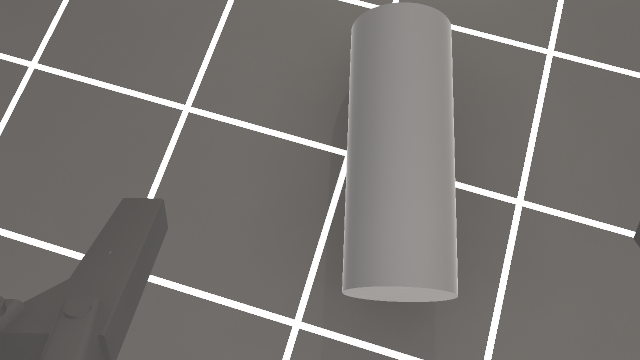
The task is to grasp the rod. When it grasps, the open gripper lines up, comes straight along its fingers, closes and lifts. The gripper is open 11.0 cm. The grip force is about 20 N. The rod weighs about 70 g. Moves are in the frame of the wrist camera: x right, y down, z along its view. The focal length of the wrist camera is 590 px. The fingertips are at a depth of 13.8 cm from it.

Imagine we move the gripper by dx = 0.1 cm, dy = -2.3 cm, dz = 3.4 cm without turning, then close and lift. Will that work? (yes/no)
no

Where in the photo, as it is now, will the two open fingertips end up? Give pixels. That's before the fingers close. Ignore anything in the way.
(201, 128) and (580, 136)

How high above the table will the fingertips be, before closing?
3.3 cm
